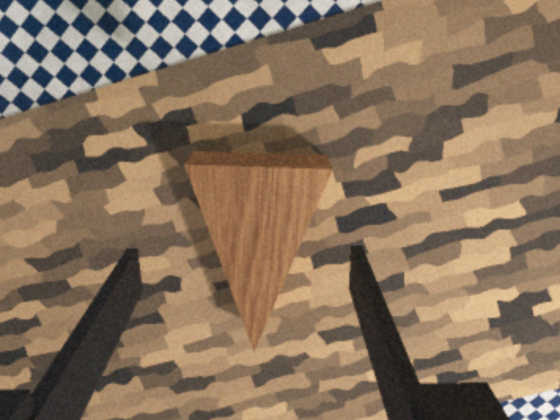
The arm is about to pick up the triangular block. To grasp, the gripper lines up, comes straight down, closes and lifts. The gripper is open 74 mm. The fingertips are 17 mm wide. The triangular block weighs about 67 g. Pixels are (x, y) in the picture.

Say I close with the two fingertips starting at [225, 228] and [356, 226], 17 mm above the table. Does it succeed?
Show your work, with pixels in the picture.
Way in: a finger hits the triangular block at [221, 221].
Answer: No
